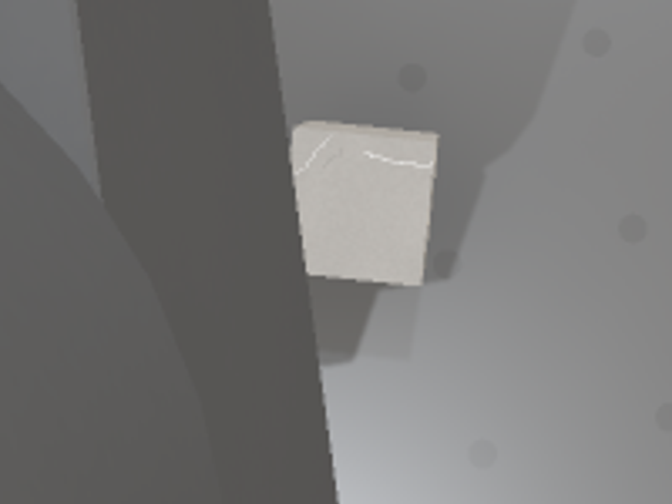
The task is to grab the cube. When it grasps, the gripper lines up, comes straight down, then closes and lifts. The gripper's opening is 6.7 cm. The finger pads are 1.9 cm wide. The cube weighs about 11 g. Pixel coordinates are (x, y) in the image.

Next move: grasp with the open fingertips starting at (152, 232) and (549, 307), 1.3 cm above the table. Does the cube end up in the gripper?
Yes.
